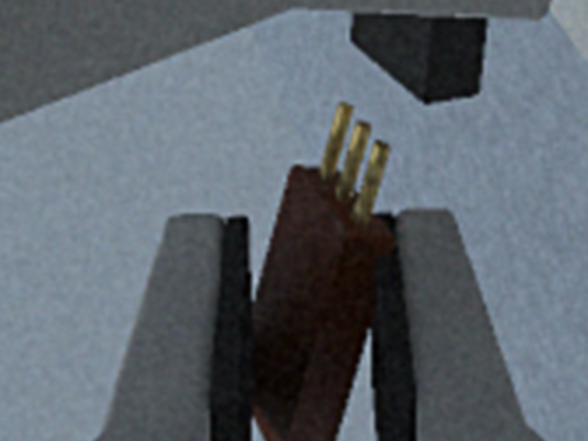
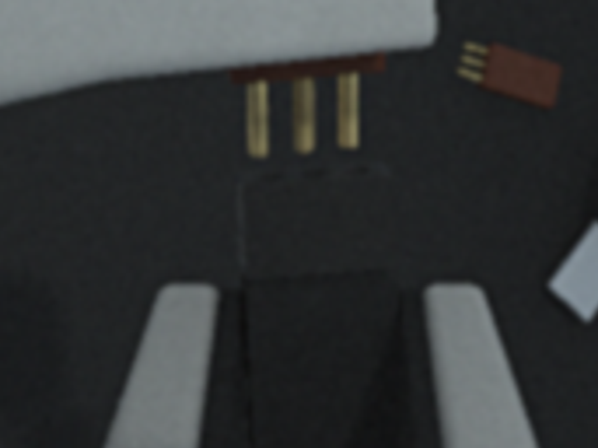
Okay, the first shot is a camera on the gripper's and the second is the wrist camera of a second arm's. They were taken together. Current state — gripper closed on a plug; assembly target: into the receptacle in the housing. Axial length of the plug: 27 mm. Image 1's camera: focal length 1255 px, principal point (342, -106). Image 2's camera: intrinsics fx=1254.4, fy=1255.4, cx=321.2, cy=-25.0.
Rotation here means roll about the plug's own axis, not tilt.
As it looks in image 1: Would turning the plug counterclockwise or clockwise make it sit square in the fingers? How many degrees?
clockwise, 22°
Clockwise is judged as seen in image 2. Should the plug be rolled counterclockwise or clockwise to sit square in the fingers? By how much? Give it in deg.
counterclockwise, 22°
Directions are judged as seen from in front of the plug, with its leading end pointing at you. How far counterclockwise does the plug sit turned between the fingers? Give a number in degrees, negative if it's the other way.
22
